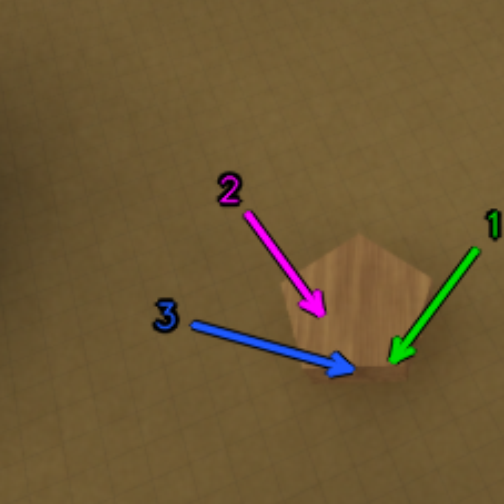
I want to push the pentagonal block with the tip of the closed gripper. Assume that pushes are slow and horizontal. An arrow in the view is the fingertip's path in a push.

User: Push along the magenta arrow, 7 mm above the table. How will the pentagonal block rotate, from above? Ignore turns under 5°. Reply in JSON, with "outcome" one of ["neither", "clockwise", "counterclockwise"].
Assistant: {"outcome": "counterclockwise"}
